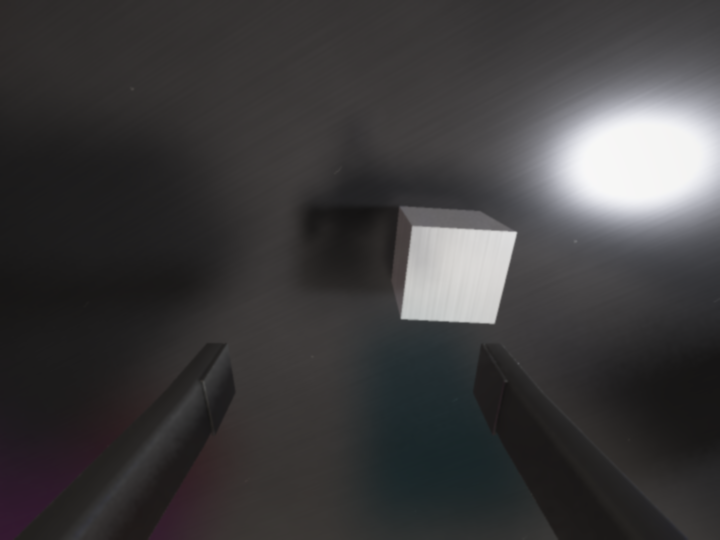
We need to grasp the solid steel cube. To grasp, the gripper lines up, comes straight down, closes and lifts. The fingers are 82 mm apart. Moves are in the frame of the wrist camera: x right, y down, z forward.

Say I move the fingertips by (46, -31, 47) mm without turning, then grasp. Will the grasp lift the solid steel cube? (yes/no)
yes
